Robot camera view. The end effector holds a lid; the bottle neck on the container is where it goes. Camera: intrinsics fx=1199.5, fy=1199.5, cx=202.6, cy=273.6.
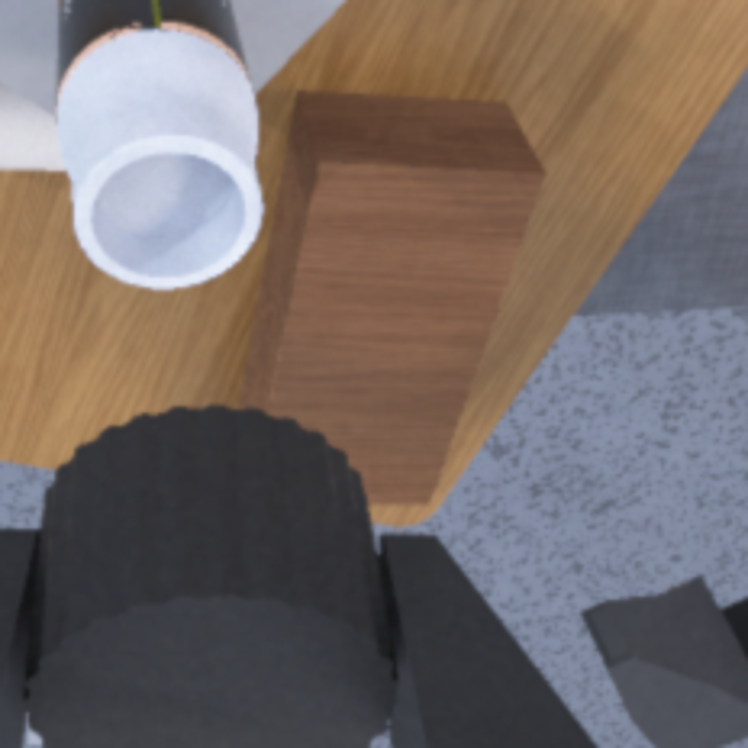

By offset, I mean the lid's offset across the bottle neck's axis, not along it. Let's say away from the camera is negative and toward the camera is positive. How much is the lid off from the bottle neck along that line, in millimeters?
+6.7 mm

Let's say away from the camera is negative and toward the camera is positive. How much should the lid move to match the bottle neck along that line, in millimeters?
-6.7 mm

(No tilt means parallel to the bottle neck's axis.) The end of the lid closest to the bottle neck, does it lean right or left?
It leans right.

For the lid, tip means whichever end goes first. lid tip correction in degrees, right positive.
-4
